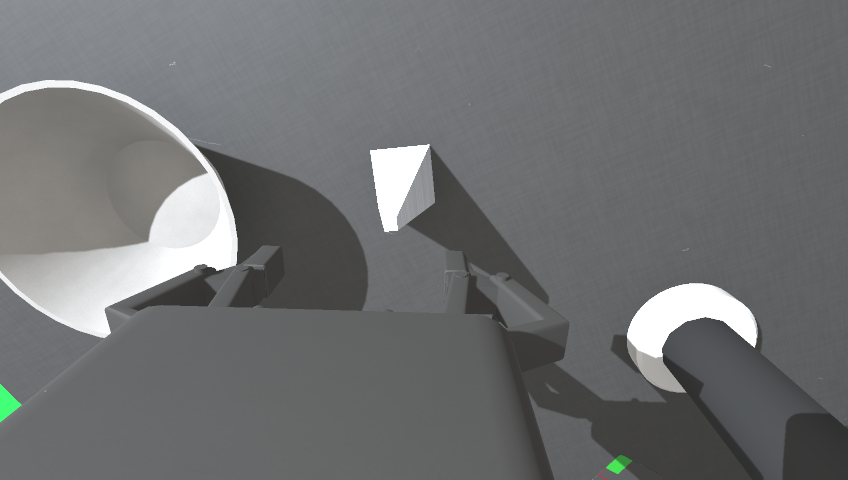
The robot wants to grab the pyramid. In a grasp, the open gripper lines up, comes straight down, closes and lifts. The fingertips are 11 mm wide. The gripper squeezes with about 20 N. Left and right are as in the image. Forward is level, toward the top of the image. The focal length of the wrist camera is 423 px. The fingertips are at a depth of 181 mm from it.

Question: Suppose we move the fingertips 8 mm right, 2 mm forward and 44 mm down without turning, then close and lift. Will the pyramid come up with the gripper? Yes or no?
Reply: Yes
